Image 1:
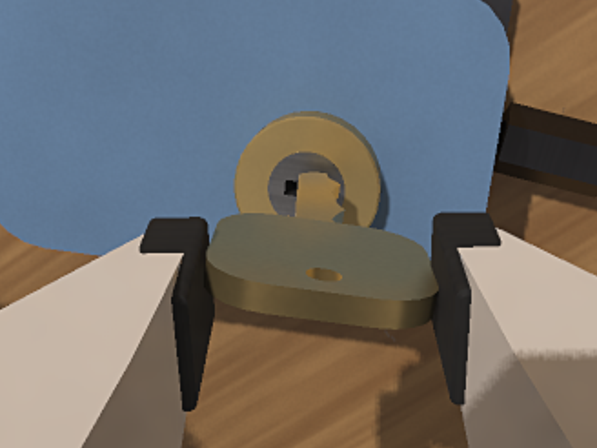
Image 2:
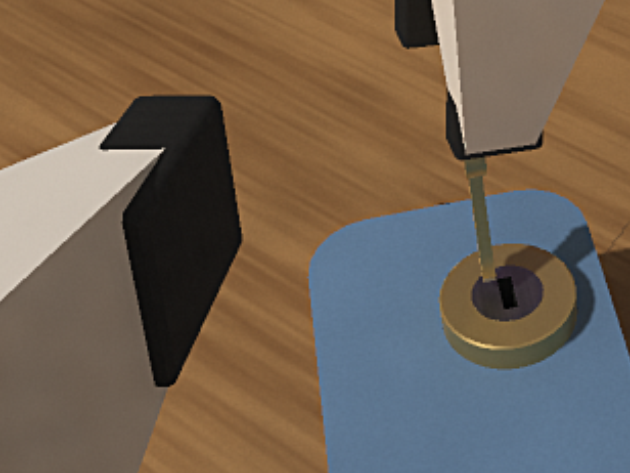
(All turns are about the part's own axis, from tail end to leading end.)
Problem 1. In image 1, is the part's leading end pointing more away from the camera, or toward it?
away
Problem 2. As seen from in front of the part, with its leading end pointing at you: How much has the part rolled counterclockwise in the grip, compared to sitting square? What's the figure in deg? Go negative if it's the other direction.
9
